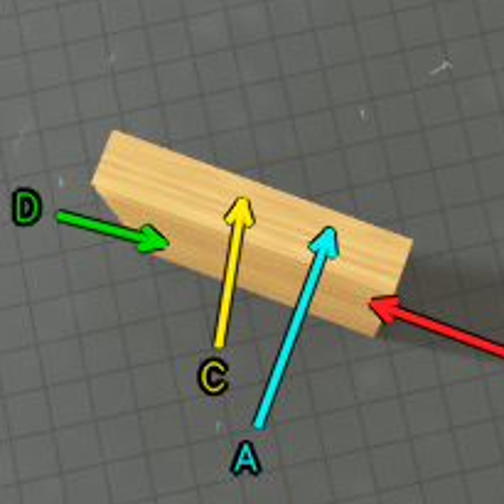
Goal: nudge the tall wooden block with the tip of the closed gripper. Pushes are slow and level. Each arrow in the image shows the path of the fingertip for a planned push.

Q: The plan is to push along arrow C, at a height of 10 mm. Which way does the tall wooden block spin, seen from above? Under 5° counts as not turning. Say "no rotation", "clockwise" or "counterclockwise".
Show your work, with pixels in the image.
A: The push goes from (219, 344) to (242, 202).
In the image, it goes mostly up.
The center of mass is at (259, 246). Projected to the push's height, it's at (265, 268).
The push's line passes left of the center of mass.
Pushing up, left of the center of mass, turns it clockwise.
Answer: clockwise
